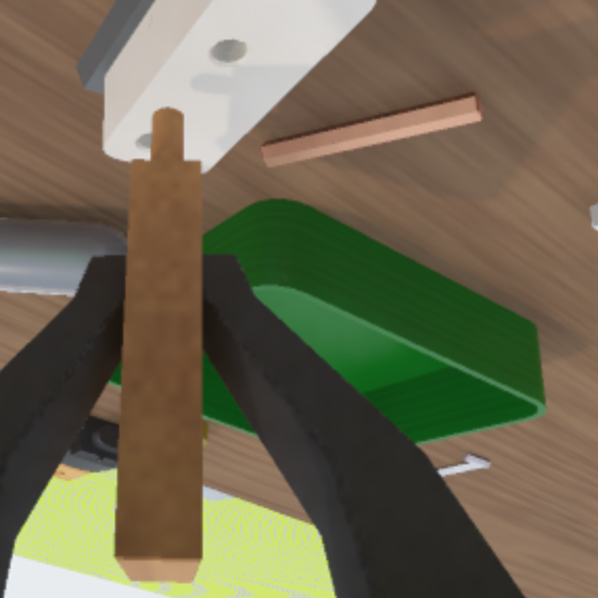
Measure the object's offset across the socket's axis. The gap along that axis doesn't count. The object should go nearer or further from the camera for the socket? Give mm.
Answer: Nearer, 9.4 mm.
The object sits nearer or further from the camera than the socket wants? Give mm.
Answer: Further, 9.4 mm.
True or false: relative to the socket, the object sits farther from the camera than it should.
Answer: True
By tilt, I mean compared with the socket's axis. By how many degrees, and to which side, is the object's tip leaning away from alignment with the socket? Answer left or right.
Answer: 2 degrees, right
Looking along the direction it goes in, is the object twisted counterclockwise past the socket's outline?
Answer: Yes.
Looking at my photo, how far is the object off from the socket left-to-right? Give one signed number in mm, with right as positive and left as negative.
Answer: -4.8 mm
